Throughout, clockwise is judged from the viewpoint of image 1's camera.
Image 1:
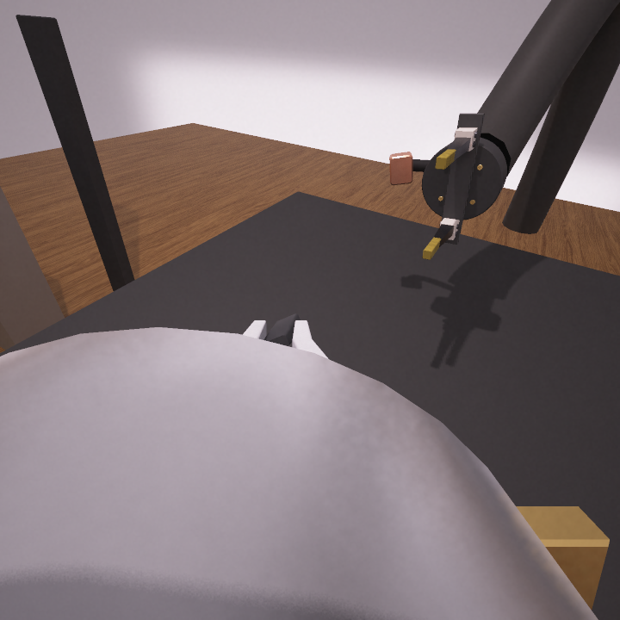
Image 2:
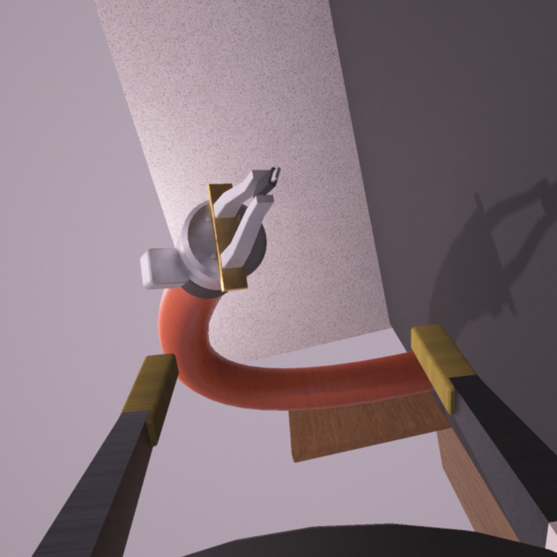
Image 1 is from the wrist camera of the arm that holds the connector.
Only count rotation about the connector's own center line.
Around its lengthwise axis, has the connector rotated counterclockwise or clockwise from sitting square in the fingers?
counterclockwise
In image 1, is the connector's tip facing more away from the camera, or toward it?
away
